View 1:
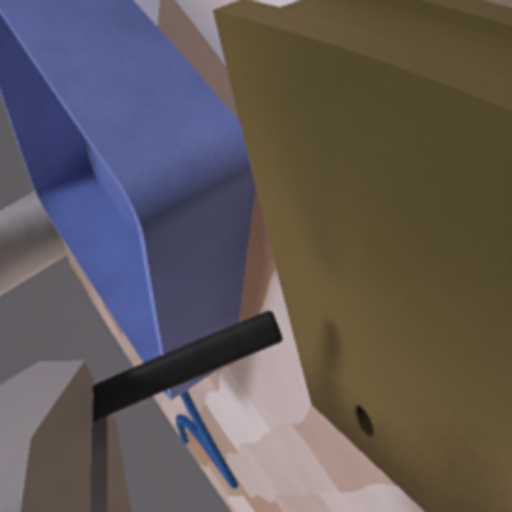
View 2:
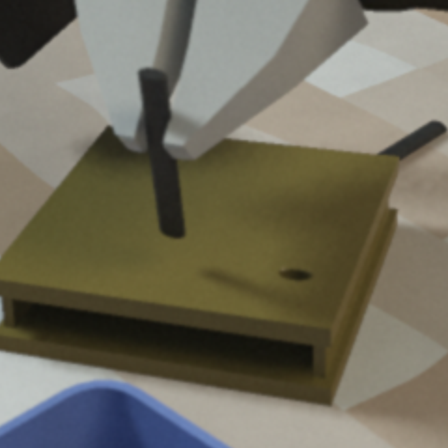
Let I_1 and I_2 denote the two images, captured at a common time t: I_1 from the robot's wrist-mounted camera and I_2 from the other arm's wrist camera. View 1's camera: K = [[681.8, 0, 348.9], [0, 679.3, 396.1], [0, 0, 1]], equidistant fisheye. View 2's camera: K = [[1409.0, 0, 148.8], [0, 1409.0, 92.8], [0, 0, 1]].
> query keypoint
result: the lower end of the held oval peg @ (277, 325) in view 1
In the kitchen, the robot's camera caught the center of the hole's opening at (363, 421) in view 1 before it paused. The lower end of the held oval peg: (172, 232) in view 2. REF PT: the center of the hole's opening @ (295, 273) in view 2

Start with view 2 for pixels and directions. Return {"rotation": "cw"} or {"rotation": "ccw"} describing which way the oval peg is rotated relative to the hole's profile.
{"rotation": "cw"}
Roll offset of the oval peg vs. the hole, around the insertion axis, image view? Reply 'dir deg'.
cw 9
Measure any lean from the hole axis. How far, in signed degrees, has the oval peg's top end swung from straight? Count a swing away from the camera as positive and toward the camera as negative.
-18°
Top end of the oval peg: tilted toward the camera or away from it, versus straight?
Toward
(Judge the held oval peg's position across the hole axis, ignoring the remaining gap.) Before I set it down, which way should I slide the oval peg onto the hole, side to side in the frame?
Right
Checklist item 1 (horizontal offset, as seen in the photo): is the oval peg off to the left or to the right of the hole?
Left
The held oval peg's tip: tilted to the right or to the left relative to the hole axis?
Right
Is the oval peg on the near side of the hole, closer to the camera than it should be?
No
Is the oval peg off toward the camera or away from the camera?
away from the camera
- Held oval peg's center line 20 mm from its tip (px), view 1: (158, 375)
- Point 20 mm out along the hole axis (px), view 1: (277, 483)
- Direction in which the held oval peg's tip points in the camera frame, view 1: [0.92, -0.38, 0.09]
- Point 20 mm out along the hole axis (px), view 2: (294, 202)
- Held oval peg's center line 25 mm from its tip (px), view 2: (163, 161)
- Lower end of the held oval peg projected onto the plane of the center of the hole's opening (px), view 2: (174, 266)
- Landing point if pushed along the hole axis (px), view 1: (327, 294)
